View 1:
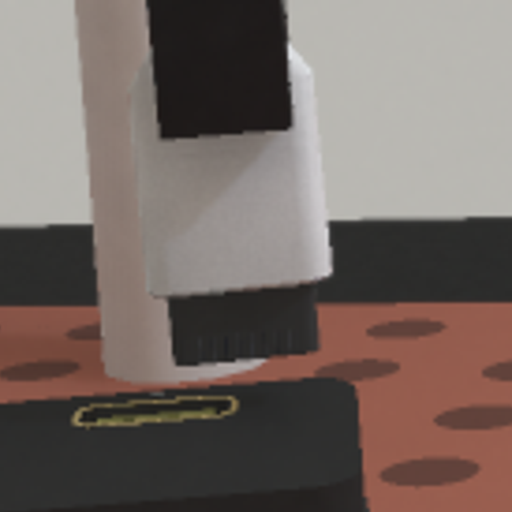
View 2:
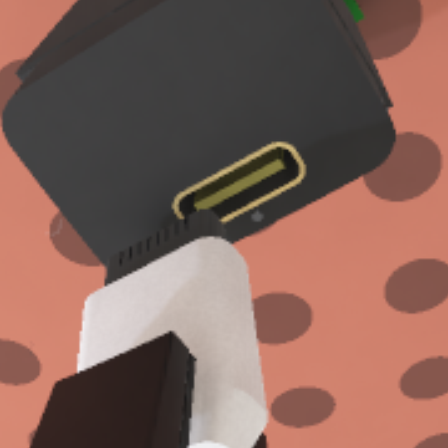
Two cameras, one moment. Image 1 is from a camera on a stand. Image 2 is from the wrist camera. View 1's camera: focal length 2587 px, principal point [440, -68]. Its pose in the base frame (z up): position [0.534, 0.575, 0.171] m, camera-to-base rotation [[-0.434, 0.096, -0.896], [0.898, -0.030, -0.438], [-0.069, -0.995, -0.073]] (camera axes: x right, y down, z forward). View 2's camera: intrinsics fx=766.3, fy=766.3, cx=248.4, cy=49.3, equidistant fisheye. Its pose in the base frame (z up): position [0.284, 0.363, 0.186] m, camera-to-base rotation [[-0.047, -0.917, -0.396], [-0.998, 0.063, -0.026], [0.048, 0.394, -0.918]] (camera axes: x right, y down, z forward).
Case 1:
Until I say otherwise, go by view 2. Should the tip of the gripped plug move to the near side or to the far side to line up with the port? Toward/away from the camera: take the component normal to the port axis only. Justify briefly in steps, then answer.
View 2: tip at [164, 245], port at [238, 188]
View 1: tip at [247, 356], port at [155, 411]
Let g be the gap along the axis, d the offset away from view 2's camera, and s the offset to the right in view 2
s ≈ -11.6 mm
In view 2 it looks 10.4 mm out along the axis: 0.48 g + 0.88 d + 0.08 s = 10.4
In view 1 it looks 6.7 mm out along the axis: 0.94 g + 0.25 d + 0.24 s = 6.7
Solving: g = 7.8 mm, d = 8.6 mm
Answer: Near side
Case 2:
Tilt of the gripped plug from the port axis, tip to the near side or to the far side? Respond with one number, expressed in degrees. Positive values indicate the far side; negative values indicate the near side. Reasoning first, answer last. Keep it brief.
If it were straight, the gripped plug would be seen about 33° from end-on
It's seen about 39° from end-on
Its back end leans 39 - 33 = 6° to the far side, so its tip points to the near side
Answer: -6
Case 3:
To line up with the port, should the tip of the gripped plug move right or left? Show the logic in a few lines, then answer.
Tip at [164, 245], port at [238, 188]
Gap along the axis ≈ 7.7 mm
Pushed straight in, it lands at [168, 222]
Its miss has a component of 65.0 px left
Scale that way ≈ 5.62 px/mm
Offset = 65.0 / 5.62 = 11.6 mm
Answer: Right
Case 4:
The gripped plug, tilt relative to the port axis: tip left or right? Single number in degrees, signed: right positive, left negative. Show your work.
Tip at [164, 245]
10 mm back along its center line: [164, 283]
If it were straight, that would be at [158, 278]
The difference has a component of 6.6 px right
At about 6.22 px/mm, that's 6.6 / 6.22 = 1.1 mm
Its back end leans asin(1.1 / 10) = 6° that way, so its tip points left
Answer: -6
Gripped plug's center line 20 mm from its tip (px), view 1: [234, 225]
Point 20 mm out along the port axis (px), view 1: [144, 284]
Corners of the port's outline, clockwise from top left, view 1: [81, 408], [231, 396], [230, 413], [77, 426]
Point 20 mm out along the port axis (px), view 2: [236, 250]
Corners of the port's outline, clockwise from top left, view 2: [172, 202], [284, 141], [305, 174], [195, 232]
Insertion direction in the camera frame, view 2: [0.01, -0.31, 0.95]
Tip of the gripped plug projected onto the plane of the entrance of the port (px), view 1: [251, 404]
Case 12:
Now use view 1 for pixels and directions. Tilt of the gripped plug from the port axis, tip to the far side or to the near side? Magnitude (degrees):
Near side, 8°
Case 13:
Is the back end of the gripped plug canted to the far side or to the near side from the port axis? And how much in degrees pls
Far side, 8°
